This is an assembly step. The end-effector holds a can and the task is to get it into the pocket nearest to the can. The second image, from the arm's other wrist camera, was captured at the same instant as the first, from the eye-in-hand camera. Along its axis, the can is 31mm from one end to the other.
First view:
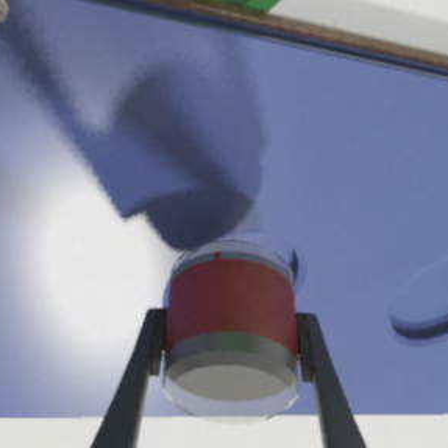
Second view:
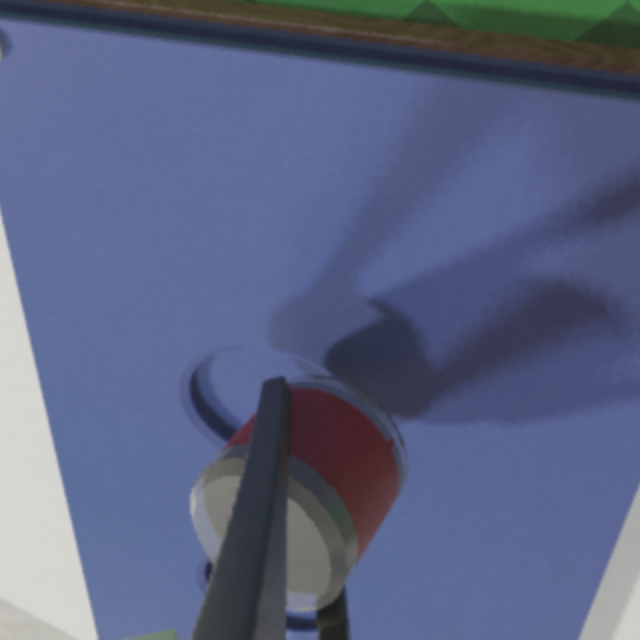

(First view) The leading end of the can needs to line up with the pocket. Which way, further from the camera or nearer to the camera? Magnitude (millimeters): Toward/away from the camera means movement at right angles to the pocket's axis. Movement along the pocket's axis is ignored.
21 mm further

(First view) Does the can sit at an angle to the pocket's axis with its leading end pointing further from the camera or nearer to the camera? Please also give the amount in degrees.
1° nearer

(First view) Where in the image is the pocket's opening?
(235, 286)

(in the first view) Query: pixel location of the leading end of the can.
(231, 272)

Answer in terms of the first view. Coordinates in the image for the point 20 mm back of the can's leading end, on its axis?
(230, 347)

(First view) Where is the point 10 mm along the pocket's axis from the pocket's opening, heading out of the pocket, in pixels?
(248, 315)

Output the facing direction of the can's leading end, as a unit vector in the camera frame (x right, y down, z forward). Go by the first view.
[0.07, -0.65, 0.76]

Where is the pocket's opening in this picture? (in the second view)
(271, 413)

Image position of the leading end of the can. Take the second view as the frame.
(338, 438)

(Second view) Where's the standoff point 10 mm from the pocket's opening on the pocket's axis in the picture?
(259, 452)

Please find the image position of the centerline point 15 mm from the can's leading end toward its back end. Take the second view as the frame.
(303, 485)

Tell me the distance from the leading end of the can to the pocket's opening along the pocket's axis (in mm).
12

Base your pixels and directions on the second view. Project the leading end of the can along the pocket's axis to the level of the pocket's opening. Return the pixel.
(350, 390)

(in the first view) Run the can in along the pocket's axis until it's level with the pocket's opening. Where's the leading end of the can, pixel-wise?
(216, 238)
